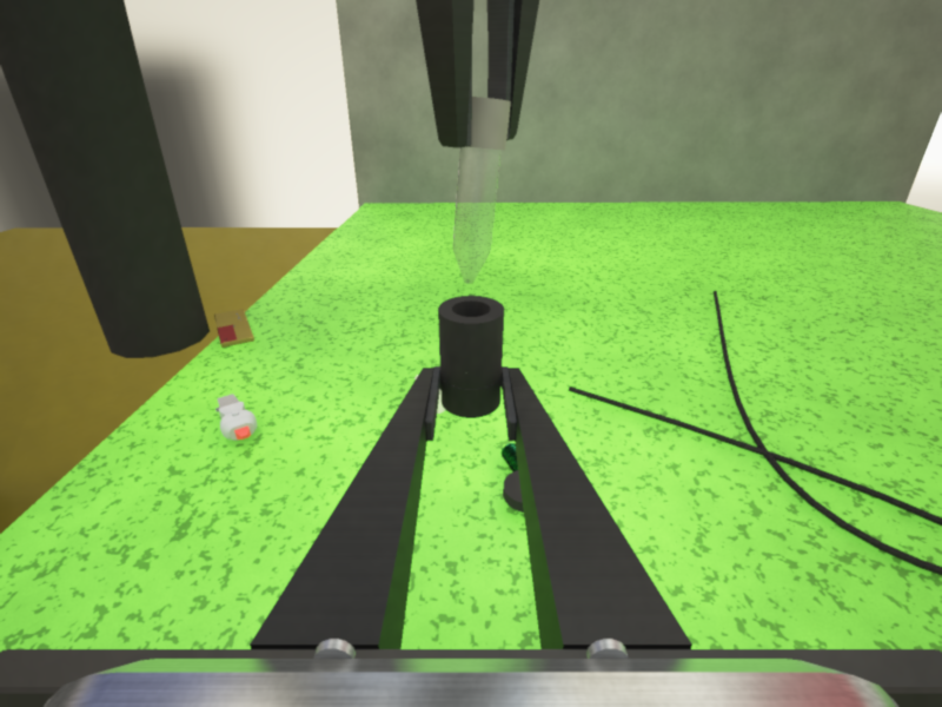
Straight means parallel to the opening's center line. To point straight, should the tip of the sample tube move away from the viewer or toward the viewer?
away
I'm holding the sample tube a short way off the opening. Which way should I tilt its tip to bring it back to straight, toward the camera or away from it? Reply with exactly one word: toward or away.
away
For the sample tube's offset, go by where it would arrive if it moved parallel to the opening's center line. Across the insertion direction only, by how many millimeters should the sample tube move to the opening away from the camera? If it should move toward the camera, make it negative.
-1.9 mm
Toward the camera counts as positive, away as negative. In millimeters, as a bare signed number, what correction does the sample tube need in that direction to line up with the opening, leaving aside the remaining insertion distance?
1.9
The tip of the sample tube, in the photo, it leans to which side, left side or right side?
left
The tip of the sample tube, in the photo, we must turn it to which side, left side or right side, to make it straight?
right
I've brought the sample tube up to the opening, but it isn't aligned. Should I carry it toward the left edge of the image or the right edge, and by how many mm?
The right edge, 0.9 mm
